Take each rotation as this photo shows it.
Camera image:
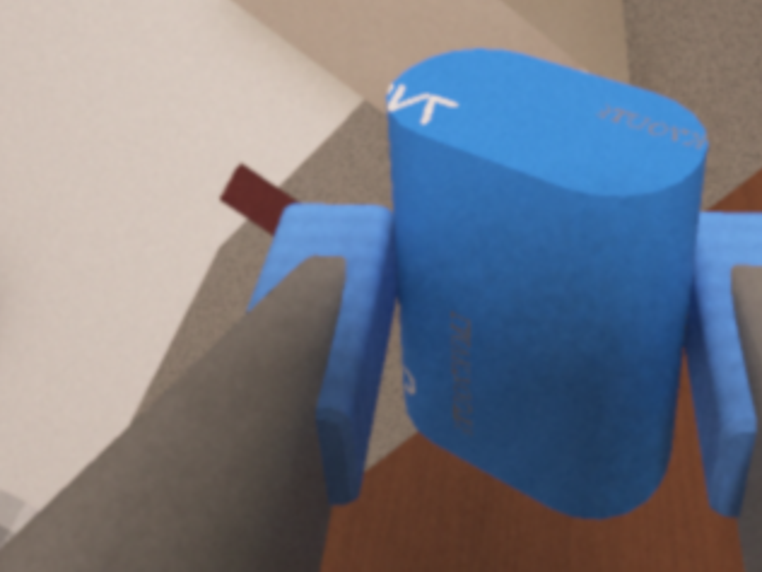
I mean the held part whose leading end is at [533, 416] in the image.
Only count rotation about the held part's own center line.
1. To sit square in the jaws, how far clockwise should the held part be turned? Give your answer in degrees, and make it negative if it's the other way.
-30
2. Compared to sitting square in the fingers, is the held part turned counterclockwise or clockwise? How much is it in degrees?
30 deg clockwise
